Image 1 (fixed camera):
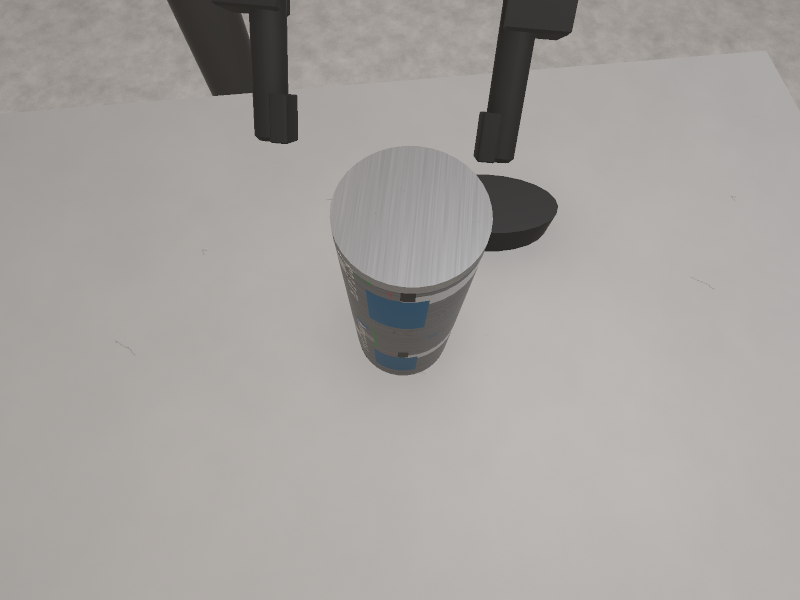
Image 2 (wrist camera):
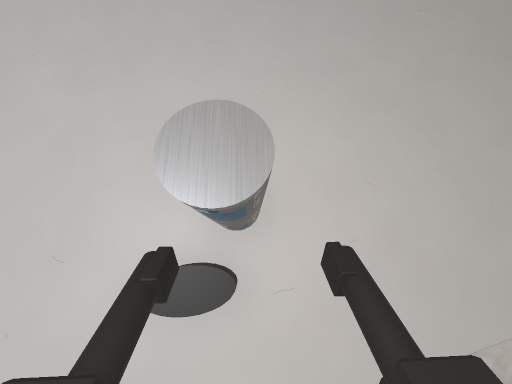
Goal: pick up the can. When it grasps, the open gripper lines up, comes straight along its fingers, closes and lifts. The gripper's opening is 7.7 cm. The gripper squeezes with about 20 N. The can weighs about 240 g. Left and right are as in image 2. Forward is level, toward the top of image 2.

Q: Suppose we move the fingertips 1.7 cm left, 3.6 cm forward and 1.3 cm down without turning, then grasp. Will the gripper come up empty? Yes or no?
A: No

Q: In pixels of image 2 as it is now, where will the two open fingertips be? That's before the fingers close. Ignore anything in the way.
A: [164, 197] and [283, 194]
